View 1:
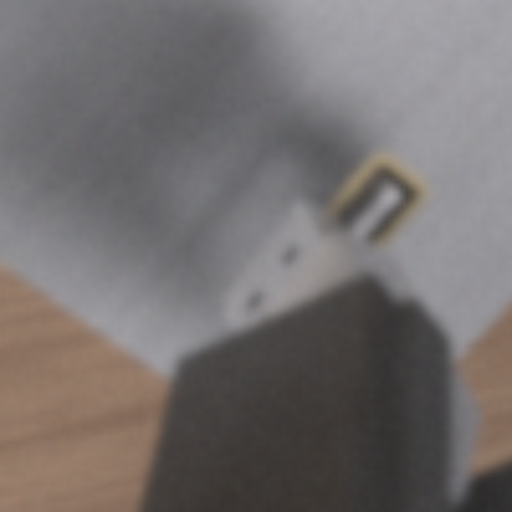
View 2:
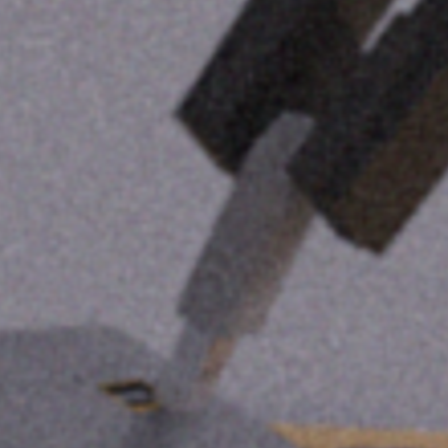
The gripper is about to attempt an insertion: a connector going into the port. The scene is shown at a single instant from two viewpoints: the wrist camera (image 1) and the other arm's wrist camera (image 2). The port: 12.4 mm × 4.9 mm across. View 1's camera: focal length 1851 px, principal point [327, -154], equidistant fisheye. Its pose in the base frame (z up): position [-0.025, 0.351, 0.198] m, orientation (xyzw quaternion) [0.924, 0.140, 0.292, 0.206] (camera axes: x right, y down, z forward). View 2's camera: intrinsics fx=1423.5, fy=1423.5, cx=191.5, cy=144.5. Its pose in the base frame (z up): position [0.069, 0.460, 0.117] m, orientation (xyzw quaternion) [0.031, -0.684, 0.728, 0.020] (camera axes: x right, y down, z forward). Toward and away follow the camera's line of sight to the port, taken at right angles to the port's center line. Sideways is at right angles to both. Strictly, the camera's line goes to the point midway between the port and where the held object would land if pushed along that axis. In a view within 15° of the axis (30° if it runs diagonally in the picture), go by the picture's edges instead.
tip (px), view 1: [281, 260]
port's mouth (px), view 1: [355, 228]
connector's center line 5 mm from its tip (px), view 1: [292, 287]
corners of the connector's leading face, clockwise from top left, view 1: [301, 196], [341, 220], [262, 323], [221, 300]
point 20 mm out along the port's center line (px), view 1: [406, 331]
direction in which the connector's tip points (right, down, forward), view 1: [-0.21, -0.25, 0.95]
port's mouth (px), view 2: [137, 394]
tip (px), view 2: [178, 402]
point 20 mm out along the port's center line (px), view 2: [207, 259]
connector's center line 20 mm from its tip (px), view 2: [243, 267]
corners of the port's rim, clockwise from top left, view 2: [100, 388], [142, 381], [171, 400], [130, 408]
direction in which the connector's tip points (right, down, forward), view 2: [-0.43, 0.90, 0.09]
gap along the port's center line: 0.3 mm
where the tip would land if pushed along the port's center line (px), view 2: [177, 404]
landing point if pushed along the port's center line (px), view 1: [280, 259]

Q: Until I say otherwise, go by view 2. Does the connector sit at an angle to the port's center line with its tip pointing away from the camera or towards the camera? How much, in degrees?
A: 1° towards

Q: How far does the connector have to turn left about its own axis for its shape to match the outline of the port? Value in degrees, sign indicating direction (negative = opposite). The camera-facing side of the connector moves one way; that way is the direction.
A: +5

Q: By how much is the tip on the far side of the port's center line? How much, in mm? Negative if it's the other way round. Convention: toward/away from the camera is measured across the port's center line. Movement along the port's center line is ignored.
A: +4.8

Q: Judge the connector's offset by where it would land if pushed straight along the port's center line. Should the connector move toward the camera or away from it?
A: toward

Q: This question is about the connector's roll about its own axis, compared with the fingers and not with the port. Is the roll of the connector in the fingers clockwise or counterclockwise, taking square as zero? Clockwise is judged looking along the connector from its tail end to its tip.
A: counterclockwise
